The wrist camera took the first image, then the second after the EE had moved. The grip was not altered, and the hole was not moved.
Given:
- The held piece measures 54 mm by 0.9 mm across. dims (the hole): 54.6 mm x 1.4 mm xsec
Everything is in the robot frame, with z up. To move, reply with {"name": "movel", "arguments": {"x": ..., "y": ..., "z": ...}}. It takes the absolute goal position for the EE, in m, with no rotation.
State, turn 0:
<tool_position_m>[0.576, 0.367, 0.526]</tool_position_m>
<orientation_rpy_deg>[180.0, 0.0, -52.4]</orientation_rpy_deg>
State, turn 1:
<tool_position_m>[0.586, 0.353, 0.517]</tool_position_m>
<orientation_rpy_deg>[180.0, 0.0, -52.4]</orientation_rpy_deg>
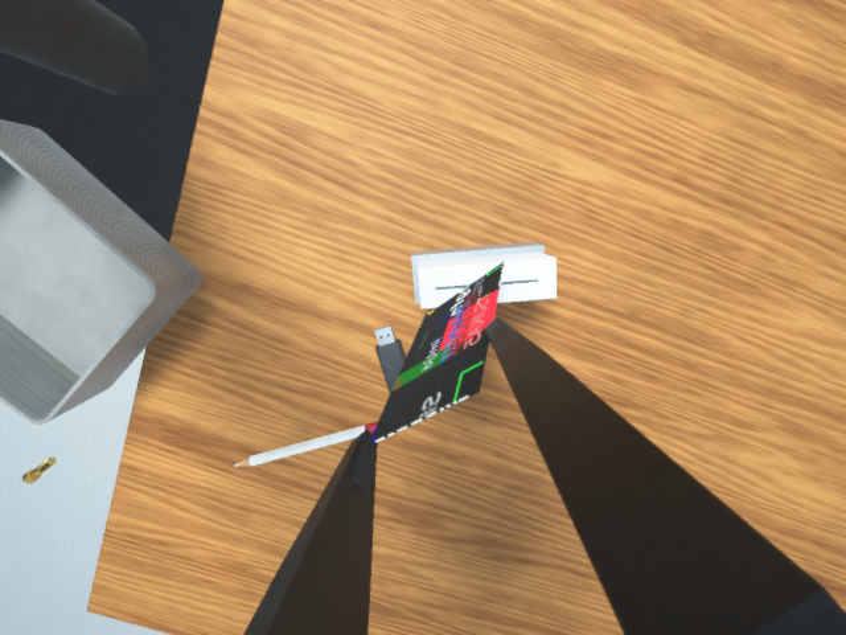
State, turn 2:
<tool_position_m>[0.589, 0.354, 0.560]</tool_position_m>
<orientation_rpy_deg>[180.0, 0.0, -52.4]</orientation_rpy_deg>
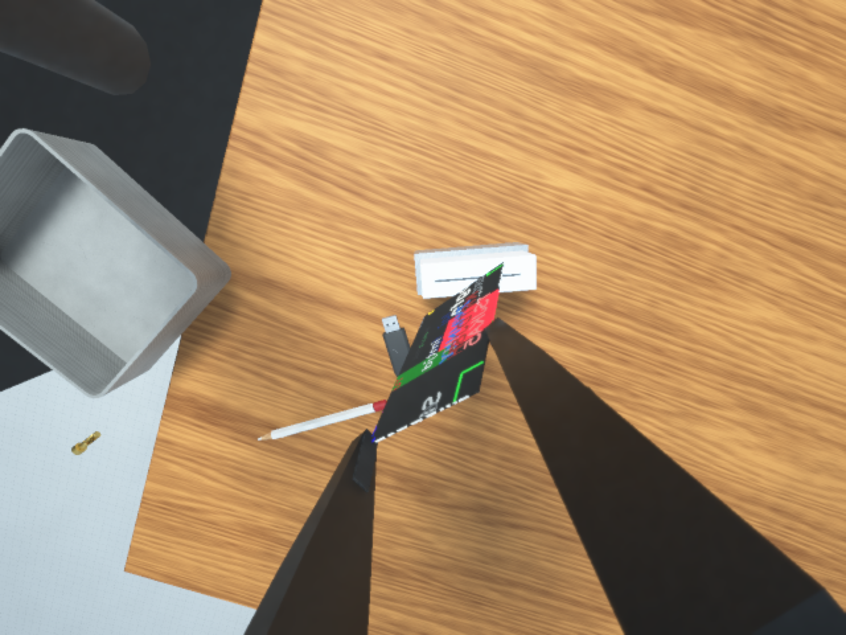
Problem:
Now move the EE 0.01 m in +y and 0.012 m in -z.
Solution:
{"name": "movel", "arguments": {"x": 0.589, "y": 0.364, "z": 0.548}}
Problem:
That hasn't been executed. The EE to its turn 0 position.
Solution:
{"name": "movel", "arguments": {"x": 0.576, "y": 0.367, "z": 0.526}}
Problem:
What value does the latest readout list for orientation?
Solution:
[180.0, 0.0, -52.4]
